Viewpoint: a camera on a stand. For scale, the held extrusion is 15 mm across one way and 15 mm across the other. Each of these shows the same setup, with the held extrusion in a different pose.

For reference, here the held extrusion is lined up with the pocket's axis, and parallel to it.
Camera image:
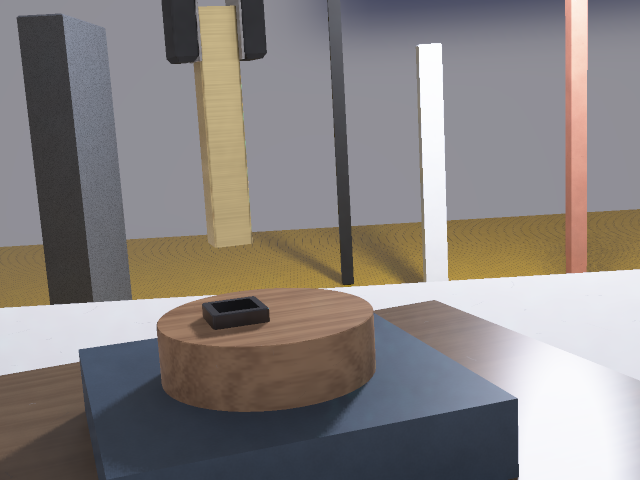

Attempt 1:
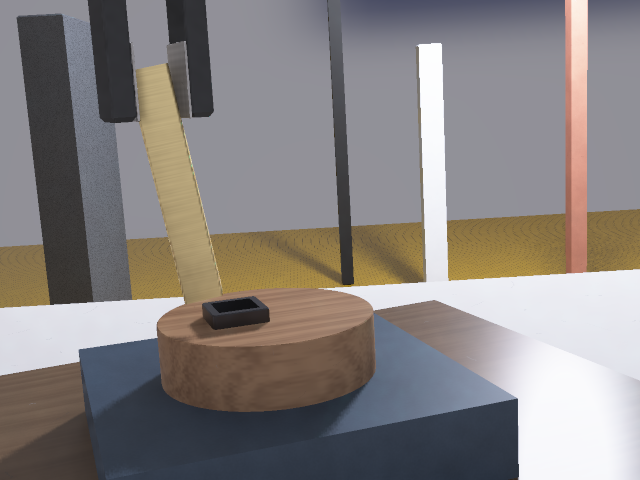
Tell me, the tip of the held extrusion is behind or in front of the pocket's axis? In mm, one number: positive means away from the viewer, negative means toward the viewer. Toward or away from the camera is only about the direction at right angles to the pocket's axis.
-3

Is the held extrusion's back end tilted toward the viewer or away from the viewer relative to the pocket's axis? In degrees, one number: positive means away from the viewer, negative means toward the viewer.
-2

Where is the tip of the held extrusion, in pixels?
[203, 295]

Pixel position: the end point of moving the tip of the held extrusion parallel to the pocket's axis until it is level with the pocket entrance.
[205, 309]

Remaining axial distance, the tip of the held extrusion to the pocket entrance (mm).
6 mm

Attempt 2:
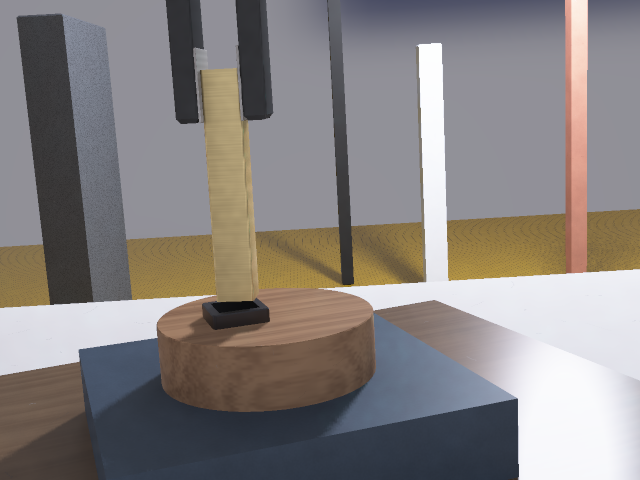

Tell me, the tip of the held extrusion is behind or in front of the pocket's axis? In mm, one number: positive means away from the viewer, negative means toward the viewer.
+2

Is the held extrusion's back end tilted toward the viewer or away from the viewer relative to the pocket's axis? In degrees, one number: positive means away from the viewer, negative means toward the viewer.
+1

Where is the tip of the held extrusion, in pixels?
[238, 296]

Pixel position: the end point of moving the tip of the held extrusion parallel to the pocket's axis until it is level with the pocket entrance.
[238, 303]

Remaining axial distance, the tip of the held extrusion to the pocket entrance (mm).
3 mm

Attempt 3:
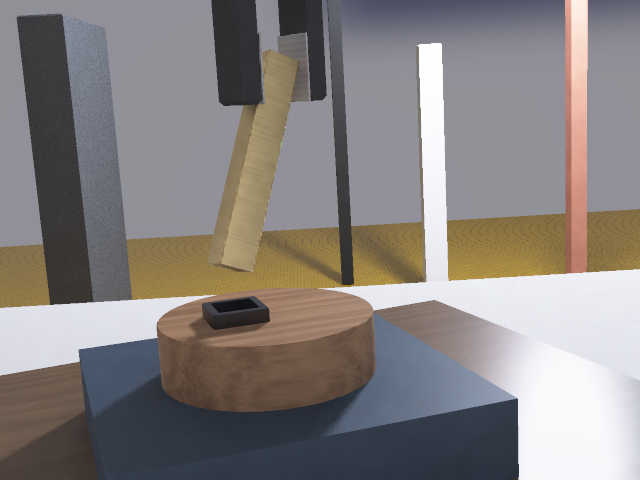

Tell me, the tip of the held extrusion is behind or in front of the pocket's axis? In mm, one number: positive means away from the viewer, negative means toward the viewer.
+5

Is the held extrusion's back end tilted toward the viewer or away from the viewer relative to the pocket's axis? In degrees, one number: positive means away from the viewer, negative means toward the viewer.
+17

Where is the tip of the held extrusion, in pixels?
[229, 267]

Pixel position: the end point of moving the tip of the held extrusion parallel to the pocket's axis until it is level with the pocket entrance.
[232, 302]

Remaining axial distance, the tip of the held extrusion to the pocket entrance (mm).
14 mm
